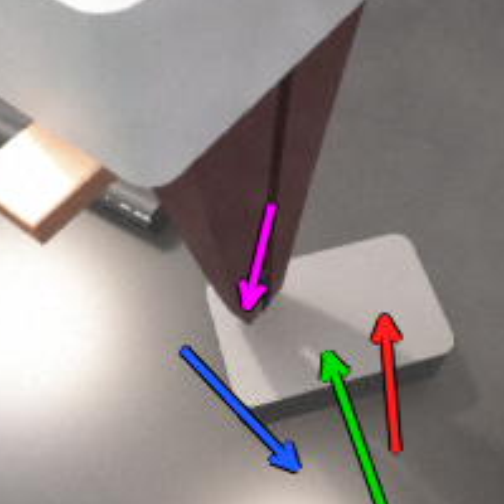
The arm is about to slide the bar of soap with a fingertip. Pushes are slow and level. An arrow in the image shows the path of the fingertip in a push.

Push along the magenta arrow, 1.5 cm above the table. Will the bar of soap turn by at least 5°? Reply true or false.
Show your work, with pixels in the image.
The push goes from (271, 207) to (247, 305).
In the image, it goes mostly down.
The center of mass is at (325, 328). Projected to the push's height, it's at (326, 324).
The push's line passes left of the center of mass.
Pushing down, left of the center of mass, turns it counterclockwise.
Answer: true
